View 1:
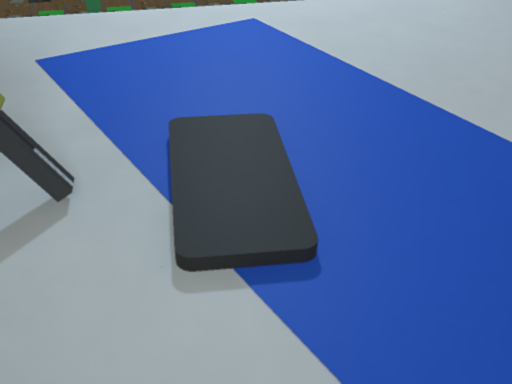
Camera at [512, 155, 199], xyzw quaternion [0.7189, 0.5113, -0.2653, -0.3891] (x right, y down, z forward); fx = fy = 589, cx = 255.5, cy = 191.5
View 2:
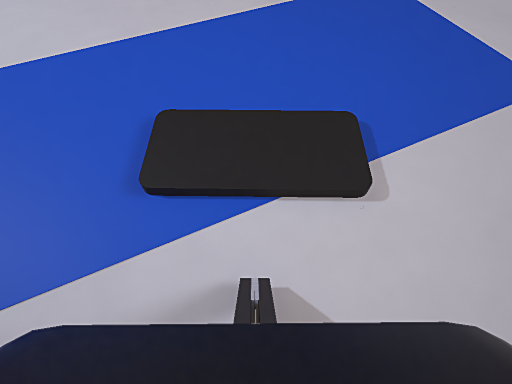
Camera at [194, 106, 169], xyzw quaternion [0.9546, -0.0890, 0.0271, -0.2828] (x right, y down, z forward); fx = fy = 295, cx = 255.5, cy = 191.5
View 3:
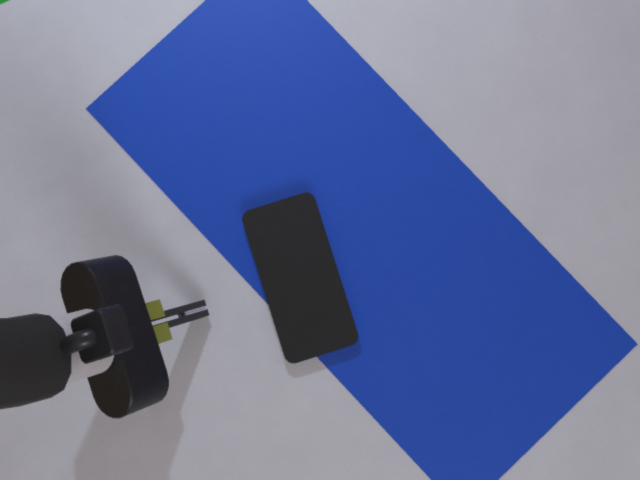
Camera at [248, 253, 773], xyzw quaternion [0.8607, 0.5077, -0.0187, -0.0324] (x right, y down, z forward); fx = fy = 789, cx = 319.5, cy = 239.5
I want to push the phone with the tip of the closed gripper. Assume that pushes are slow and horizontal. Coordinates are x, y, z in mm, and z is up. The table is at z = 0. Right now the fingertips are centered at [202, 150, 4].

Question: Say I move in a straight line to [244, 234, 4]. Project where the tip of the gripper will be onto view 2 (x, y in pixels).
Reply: [291, 159]

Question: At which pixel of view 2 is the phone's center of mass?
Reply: [255, 150]

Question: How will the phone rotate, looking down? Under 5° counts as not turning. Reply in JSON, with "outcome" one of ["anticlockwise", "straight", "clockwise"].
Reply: {"outcome": "anticlockwise"}
